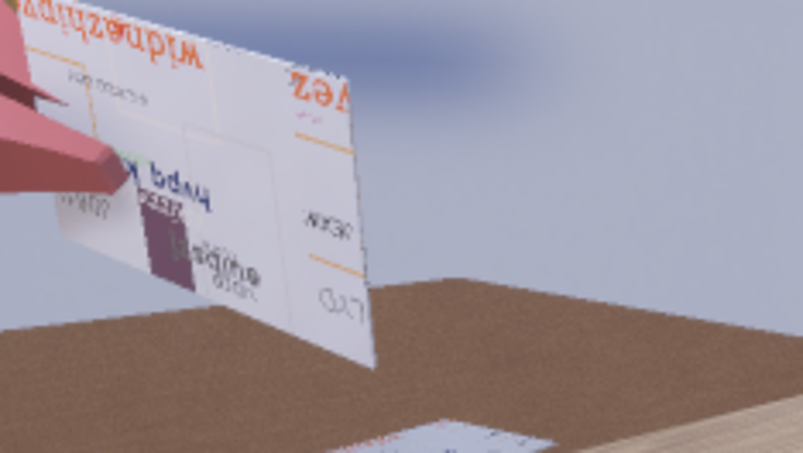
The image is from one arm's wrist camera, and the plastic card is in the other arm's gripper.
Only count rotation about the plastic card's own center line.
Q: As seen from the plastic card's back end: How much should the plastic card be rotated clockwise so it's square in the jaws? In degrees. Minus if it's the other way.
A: 21

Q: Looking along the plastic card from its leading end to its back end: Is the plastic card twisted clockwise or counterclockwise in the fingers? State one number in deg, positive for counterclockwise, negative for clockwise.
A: -21

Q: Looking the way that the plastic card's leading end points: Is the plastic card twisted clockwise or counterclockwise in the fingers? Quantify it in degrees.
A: counterclockwise, 21 deg

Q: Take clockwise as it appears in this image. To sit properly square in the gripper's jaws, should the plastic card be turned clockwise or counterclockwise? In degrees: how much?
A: counterclockwise, 21 deg
